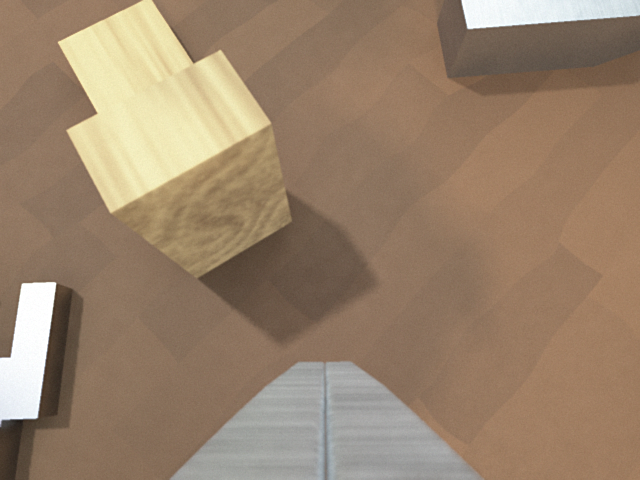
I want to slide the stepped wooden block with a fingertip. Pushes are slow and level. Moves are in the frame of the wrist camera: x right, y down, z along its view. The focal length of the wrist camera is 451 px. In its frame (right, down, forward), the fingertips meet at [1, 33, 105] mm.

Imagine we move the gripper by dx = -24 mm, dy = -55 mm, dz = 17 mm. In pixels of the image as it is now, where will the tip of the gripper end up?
[233, 157]

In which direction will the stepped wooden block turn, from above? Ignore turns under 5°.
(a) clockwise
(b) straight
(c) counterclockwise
c

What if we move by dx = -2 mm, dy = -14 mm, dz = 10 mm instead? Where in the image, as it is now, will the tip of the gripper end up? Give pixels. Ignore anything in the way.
[318, 311]
